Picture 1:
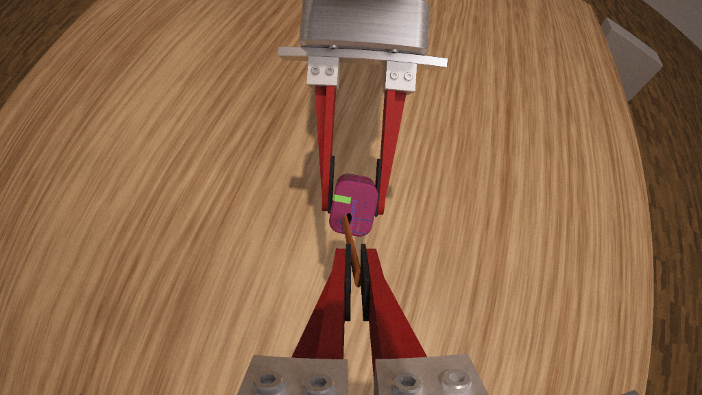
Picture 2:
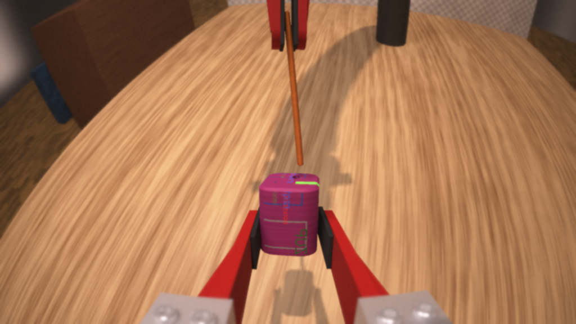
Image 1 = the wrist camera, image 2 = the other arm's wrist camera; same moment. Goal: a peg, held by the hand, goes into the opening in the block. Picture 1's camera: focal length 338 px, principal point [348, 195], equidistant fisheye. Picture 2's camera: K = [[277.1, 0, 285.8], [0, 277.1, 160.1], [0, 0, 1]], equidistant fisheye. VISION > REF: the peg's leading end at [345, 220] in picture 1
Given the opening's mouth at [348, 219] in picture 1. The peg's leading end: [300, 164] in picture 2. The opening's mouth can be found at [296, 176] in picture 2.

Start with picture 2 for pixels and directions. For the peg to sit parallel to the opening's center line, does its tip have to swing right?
no
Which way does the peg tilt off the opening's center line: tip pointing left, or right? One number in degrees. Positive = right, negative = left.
5
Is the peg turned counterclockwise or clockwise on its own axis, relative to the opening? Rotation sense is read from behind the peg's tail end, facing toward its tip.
counterclockwise
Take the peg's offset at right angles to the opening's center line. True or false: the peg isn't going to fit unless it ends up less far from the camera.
False
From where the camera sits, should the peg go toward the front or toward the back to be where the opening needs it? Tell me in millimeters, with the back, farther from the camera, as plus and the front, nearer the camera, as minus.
+1.1 mm
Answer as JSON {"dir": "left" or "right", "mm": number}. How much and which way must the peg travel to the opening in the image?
{"dir": "left", "mm": 1.8}
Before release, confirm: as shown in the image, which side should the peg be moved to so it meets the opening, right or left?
Left
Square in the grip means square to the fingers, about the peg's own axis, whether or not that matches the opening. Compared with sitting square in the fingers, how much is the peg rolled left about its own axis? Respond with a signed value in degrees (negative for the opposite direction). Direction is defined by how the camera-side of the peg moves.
1
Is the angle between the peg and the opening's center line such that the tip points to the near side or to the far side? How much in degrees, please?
near side, 1°
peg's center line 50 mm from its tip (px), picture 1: [353, 257]
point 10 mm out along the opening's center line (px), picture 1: [348, 225]
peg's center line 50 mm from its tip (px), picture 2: [290, 52]
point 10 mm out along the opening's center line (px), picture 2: [296, 154]
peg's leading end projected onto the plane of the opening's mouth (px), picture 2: [300, 177]
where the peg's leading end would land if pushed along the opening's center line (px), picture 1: [345, 217]
